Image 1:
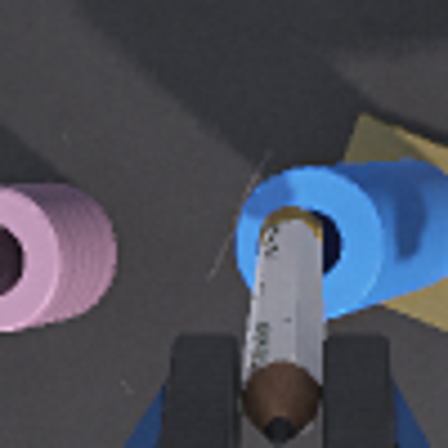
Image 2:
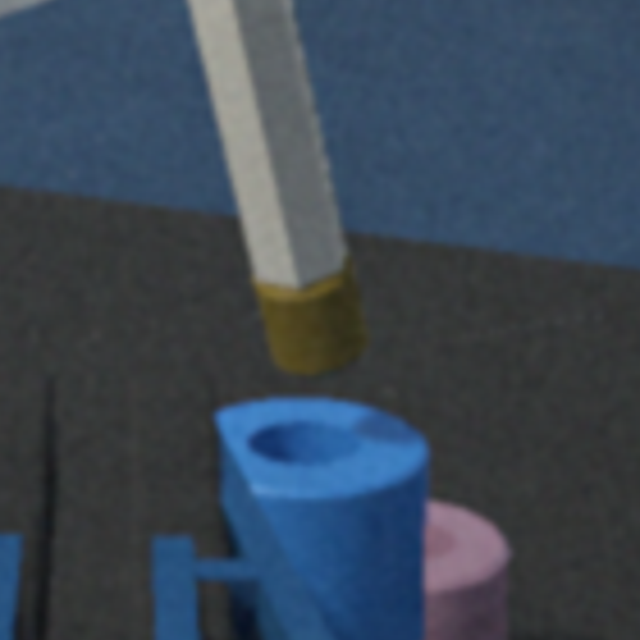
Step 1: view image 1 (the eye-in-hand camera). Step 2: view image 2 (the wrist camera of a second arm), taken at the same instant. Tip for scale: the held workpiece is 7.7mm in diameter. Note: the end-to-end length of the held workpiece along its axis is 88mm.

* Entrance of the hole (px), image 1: (307, 244)
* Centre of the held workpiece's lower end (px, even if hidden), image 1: (291, 235)
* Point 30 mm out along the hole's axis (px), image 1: (231, 259)
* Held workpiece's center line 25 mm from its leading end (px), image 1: (288, 278)
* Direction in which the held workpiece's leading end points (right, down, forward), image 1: [0.00, -0.09, 1.00]
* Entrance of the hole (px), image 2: (303, 442)
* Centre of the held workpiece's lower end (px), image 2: (322, 355)
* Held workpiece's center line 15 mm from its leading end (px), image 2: (285, 191)
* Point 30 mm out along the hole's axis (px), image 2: (307, 72)
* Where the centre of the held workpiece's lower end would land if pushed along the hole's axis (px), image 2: (321, 445)
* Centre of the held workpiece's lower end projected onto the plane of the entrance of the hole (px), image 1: (308, 232)

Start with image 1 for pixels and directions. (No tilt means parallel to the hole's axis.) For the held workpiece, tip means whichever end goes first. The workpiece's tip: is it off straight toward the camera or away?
Away, by 14°.

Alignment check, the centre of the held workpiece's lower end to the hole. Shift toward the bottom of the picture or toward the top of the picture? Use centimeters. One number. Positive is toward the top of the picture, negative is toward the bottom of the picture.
-0.14

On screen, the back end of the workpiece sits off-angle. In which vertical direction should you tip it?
Up

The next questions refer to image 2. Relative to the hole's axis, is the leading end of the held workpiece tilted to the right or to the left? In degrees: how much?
Right, 11°

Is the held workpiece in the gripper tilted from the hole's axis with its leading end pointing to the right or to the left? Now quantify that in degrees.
Right, 11°
